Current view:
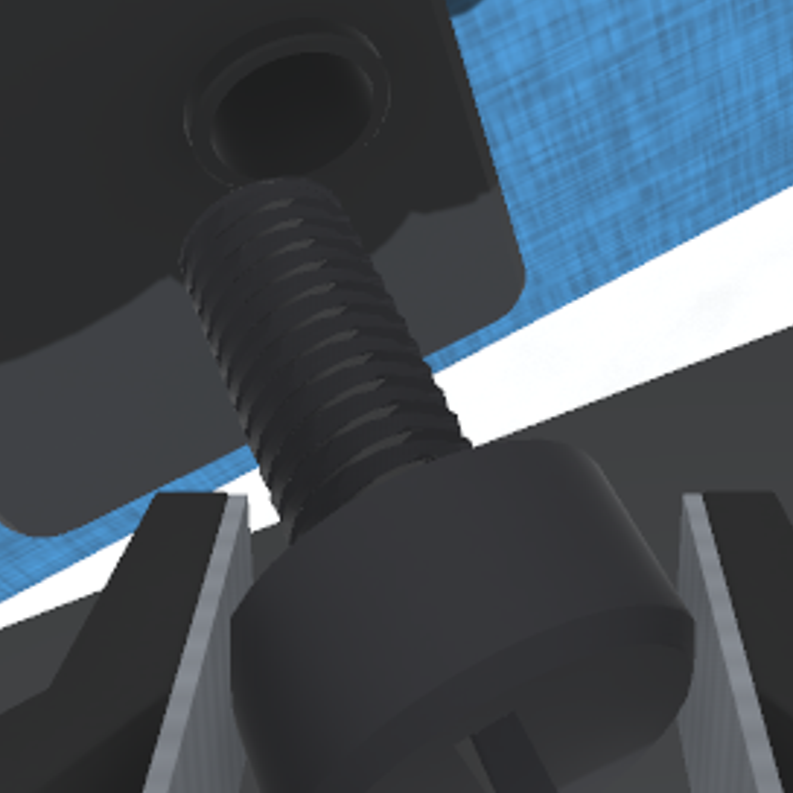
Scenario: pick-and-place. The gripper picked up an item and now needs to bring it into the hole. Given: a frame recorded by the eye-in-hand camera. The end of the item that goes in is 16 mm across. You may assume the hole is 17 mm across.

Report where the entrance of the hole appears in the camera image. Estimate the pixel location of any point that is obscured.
(294,118)
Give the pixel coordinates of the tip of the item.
(261,237)
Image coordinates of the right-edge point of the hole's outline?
(372,85)
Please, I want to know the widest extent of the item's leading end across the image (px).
161 px
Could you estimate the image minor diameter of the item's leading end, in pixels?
103 px
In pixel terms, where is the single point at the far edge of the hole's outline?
(314,170)
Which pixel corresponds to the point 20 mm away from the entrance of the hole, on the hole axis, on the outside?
(360,264)
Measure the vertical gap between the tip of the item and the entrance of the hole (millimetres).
13.5 mm
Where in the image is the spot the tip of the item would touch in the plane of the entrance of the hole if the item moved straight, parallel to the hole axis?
(222,138)
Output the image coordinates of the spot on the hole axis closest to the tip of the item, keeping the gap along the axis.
(337,213)
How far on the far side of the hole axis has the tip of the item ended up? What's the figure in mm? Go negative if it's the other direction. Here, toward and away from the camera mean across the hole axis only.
-1.3
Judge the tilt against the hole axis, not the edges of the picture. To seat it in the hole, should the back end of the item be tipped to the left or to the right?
left
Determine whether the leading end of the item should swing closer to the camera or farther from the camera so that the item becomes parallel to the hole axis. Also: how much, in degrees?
closer, 1°
